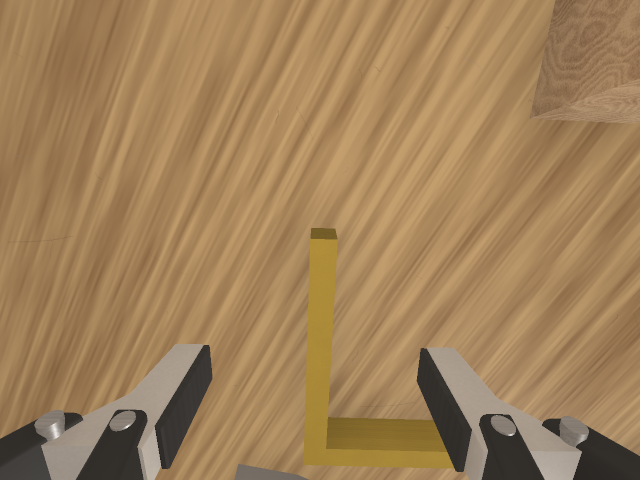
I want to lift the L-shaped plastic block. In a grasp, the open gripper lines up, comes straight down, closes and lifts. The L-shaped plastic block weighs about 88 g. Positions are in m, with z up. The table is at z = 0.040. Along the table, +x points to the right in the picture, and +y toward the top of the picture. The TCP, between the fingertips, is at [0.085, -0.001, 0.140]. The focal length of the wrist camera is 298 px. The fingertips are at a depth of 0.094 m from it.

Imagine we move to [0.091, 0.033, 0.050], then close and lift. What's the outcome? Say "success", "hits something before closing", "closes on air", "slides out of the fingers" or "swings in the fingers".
closes on air

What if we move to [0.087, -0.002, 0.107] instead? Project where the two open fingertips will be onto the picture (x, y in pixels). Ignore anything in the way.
[242, 310] and [397, 313]

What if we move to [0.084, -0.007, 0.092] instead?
[245, 303] and [382, 305]

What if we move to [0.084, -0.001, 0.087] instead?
[245, 289] and [379, 291]

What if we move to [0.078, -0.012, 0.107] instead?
[223, 330] and [374, 333]

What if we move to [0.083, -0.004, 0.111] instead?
[230, 320] and [388, 322]

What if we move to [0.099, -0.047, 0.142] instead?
[261, 478] and [448, 479]

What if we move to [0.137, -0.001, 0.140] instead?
[376, 361] and [581, 363]
